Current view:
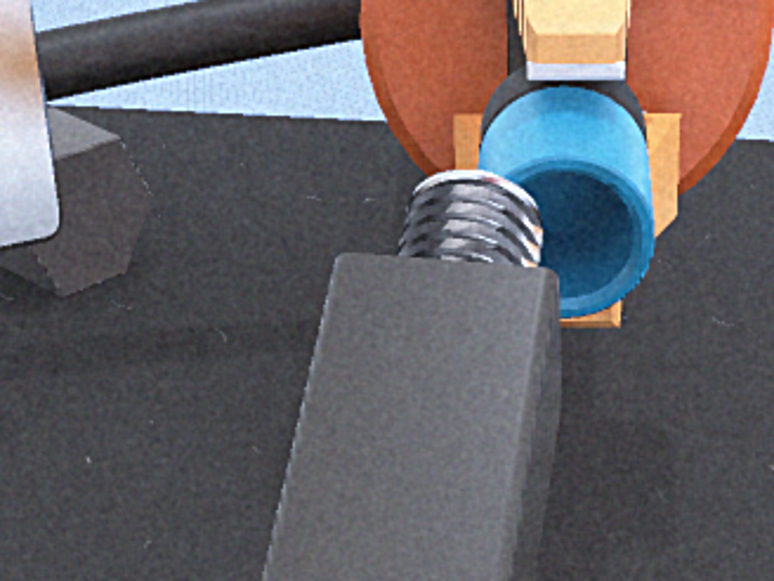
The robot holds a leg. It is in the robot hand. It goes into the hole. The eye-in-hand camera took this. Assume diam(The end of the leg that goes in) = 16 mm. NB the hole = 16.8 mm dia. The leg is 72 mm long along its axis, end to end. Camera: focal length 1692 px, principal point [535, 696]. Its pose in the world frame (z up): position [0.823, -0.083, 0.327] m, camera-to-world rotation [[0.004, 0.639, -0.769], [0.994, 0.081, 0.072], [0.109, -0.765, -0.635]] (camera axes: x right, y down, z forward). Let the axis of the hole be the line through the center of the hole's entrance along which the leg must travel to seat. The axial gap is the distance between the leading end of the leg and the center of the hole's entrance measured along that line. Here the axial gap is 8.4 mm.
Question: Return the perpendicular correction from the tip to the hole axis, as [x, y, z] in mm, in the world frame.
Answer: [-0.5, 10.9, -6.5]
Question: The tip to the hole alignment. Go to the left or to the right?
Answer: Right
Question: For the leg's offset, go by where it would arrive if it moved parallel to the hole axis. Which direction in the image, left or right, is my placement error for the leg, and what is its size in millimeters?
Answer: Left, 10.3 mm
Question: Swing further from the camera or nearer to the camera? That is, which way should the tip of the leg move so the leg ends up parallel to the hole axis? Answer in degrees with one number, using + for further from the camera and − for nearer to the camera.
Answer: +18
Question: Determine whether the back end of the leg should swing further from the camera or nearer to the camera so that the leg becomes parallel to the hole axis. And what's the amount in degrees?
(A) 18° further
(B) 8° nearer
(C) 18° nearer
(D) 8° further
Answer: C
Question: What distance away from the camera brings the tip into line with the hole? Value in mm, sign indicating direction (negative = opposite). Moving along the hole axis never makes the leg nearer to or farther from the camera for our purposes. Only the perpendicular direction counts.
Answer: +7.4
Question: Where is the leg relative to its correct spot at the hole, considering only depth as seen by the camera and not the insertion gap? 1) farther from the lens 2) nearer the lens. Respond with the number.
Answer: 2
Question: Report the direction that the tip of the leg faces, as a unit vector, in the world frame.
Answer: [-0.92, 0.09, 0.39]
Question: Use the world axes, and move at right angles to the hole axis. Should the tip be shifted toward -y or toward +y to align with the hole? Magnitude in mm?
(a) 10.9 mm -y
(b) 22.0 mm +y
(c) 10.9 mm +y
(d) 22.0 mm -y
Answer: c
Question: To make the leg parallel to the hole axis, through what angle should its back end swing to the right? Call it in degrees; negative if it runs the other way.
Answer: +6
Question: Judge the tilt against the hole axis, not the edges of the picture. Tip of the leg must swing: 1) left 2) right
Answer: 1
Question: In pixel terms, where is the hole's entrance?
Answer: [564, 241]
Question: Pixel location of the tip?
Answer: [476, 217]
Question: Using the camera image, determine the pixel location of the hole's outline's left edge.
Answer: [494, 239]
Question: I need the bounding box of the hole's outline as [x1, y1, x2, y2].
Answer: [495, 177, 634, 302]
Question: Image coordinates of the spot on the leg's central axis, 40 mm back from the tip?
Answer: [420, 510]
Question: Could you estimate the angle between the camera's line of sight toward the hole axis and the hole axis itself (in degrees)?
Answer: 29°
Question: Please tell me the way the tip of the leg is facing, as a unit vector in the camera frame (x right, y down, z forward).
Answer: [0.13, -0.88, 0.46]
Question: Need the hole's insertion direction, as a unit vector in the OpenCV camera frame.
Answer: [0.01, -0.70, 0.71]
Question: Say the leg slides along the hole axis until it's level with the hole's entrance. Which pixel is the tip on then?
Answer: [478, 181]
